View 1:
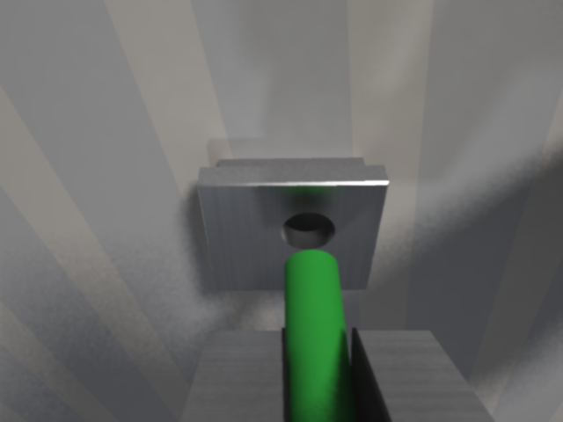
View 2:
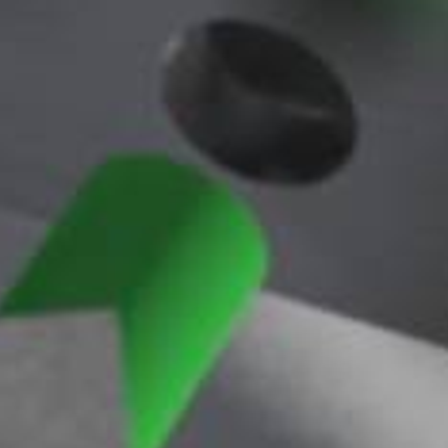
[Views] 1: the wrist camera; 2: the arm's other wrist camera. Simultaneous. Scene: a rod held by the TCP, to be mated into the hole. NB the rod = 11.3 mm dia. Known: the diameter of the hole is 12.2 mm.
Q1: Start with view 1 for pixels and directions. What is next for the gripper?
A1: It's lined up and straight, so push it straight in.

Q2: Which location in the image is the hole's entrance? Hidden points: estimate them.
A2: (308, 231)

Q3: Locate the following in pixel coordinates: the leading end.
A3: (310, 267)

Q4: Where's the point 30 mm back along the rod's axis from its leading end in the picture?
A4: (320, 412)

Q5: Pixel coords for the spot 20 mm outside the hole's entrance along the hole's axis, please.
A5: (313, 306)

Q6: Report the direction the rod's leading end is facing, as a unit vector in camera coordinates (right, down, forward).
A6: [0.00, -0.69, 0.72]

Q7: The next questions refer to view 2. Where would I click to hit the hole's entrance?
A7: (256, 106)

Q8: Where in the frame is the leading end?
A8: (172, 231)

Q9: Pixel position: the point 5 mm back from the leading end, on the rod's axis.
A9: (130, 295)

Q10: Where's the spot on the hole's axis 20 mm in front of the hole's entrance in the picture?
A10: (91, 359)

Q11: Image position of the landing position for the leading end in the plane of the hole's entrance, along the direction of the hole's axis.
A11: (253, 106)

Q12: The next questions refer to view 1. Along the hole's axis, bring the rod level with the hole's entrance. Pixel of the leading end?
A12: (308, 232)

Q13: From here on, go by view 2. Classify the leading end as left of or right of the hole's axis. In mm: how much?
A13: Left, 0.1 mm

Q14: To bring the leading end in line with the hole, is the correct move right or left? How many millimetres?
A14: Right, 0.1 mm
